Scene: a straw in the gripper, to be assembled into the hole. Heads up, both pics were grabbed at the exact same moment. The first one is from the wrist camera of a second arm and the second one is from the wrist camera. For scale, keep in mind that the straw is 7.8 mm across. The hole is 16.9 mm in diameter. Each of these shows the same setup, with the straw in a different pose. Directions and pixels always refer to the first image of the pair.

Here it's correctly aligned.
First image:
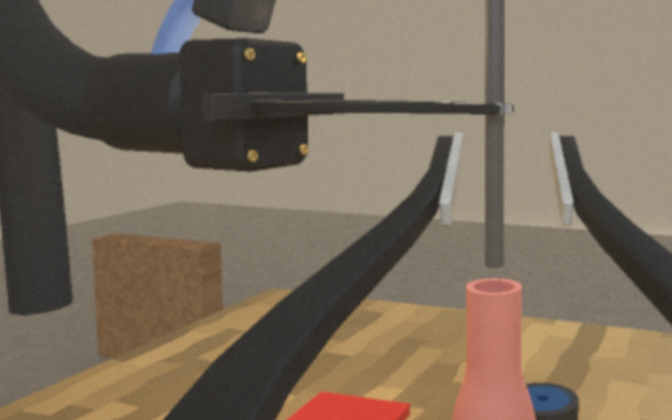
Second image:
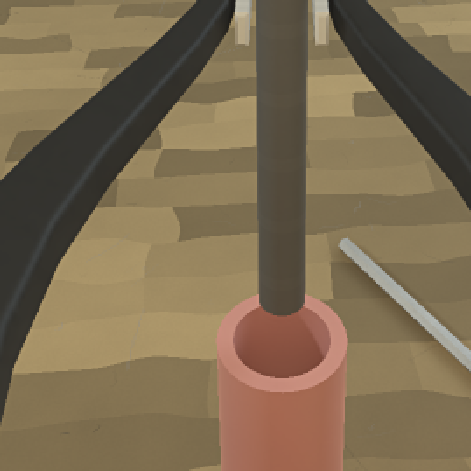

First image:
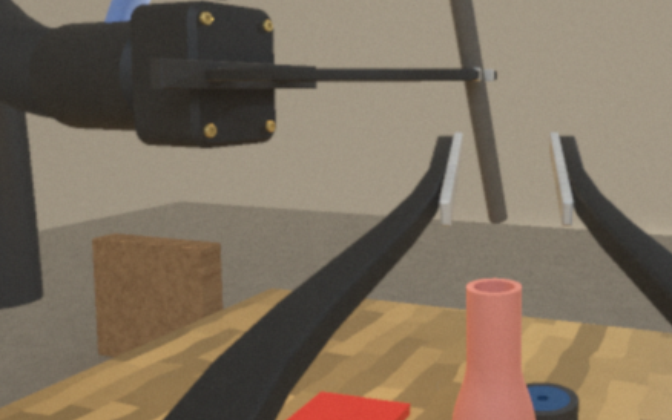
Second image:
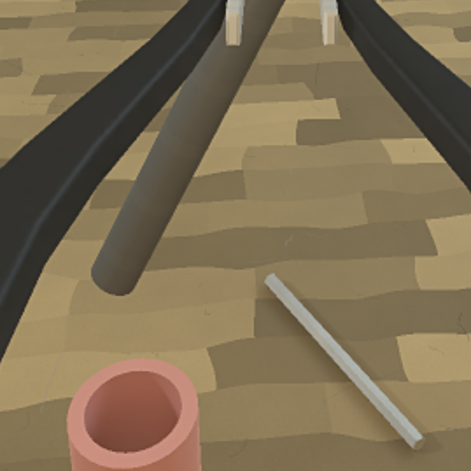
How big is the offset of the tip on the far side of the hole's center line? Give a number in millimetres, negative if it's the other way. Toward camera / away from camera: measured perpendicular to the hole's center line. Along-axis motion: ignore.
1.2
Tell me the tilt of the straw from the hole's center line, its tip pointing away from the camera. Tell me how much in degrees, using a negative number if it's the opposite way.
25
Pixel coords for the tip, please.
x=498, y=217
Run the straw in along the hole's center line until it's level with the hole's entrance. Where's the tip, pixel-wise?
x=497, y=285

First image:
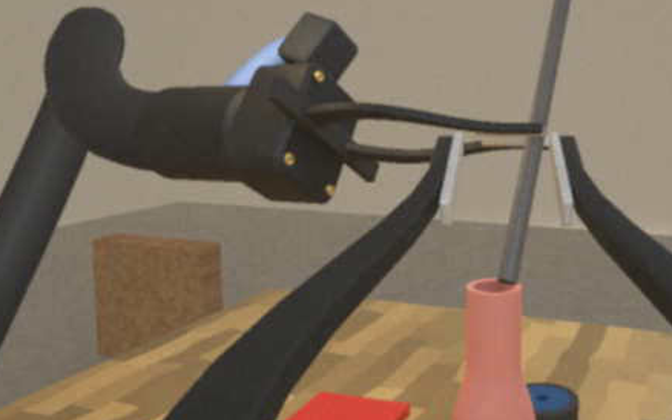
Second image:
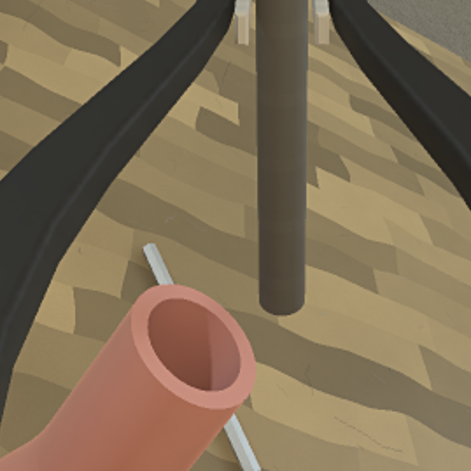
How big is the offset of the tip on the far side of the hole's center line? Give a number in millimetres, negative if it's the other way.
-15.6
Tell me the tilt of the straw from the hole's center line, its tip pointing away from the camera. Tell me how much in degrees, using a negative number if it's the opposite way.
-31
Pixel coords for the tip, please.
x=507, y=282
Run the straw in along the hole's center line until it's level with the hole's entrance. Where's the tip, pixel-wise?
x=507, y=298

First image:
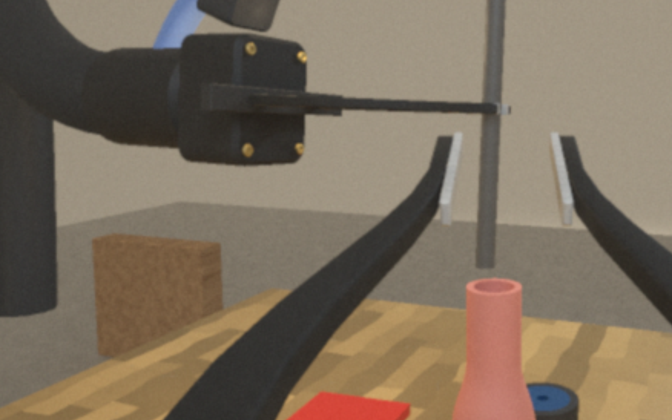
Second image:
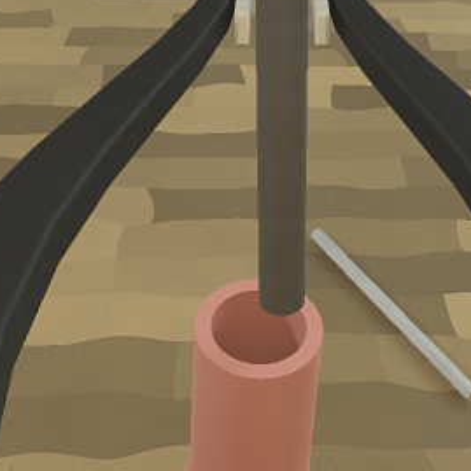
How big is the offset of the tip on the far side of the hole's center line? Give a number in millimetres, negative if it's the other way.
-2.1
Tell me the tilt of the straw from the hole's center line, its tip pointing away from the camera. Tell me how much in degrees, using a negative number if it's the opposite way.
-3
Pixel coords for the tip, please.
x=484, y=267
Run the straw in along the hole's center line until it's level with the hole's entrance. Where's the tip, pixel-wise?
x=484, y=288
